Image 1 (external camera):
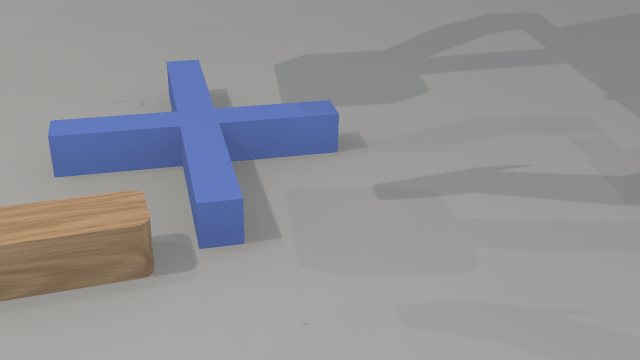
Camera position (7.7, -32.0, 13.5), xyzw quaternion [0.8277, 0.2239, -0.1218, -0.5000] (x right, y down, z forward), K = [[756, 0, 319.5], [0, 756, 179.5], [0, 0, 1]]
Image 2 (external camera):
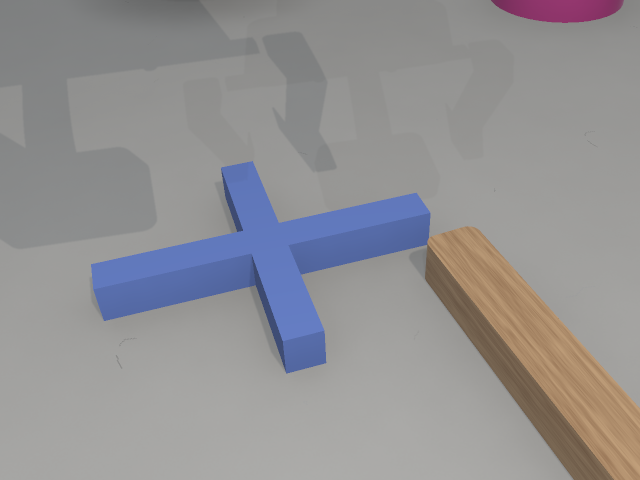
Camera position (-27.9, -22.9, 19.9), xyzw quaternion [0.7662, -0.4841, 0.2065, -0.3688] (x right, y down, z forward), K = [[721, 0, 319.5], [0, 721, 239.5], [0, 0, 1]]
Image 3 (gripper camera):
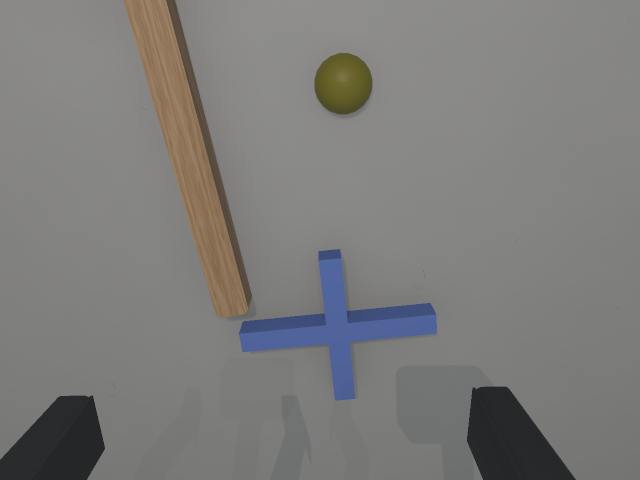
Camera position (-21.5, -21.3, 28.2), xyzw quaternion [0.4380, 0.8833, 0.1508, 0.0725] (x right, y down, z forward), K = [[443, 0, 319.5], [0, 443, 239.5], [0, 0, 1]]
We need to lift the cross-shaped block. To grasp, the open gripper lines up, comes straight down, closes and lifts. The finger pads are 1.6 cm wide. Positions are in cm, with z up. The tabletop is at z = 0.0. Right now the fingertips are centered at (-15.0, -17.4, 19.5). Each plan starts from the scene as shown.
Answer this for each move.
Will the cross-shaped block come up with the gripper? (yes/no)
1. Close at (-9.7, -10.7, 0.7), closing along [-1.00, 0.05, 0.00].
yes
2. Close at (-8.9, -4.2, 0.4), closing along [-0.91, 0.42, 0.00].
no
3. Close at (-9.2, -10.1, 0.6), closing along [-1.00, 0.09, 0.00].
yes
